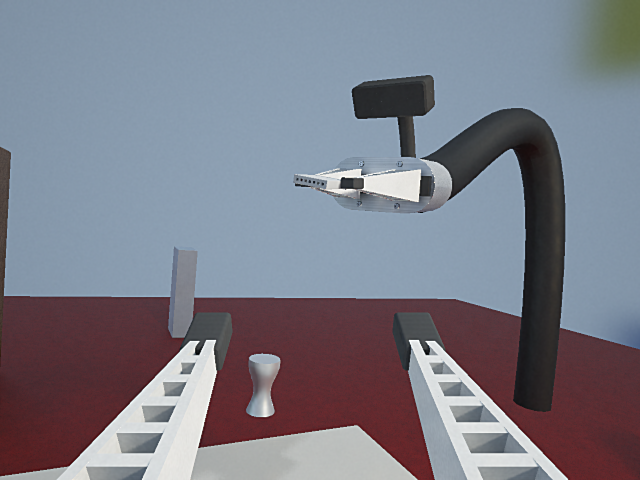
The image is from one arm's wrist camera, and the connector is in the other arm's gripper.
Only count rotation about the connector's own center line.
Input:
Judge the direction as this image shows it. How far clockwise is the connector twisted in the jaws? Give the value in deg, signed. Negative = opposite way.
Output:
+8
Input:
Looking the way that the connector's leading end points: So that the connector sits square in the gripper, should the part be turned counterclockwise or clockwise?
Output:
clockwise
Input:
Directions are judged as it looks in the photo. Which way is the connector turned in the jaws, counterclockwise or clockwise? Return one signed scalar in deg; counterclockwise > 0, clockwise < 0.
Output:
-8
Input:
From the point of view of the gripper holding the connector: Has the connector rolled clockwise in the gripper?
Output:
no
